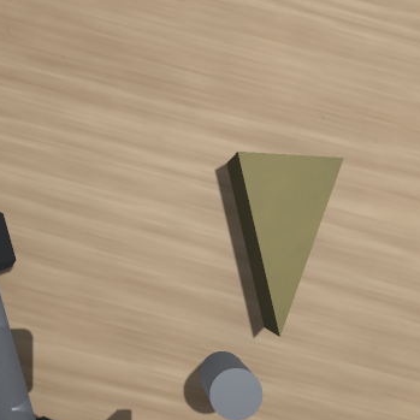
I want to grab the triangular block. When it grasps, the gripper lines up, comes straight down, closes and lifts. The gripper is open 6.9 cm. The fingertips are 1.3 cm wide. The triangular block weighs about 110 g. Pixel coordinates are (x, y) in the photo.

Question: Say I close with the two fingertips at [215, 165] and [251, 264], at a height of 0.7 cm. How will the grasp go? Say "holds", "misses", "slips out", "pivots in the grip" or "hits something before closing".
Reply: hits something before closing
